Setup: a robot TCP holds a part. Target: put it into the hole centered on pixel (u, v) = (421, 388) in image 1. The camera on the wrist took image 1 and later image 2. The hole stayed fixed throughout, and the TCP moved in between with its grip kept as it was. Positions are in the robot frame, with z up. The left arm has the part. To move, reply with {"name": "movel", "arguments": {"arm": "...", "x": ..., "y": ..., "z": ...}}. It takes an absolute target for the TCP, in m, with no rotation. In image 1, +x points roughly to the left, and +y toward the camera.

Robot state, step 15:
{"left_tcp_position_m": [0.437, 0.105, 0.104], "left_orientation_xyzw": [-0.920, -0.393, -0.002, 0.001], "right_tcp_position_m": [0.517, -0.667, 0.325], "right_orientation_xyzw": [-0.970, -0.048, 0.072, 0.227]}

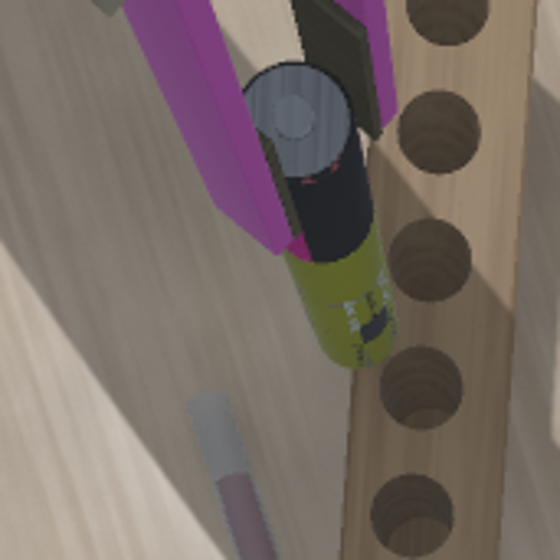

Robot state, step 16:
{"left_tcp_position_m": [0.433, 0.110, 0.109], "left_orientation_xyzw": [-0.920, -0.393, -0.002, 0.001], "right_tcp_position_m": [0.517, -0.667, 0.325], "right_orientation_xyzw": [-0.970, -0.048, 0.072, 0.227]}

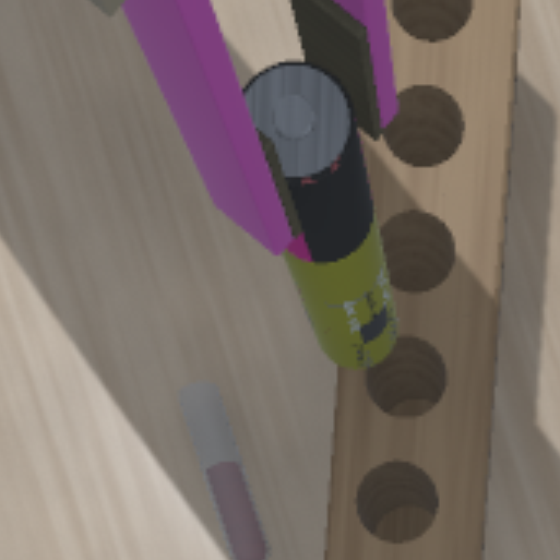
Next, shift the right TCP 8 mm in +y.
{"name": "movel", "arguments": {"arm": "right", "x": 0.517, "y": -0.659, "z": 0.325}}

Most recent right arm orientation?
[-0.970, -0.048, 0.072, 0.227]
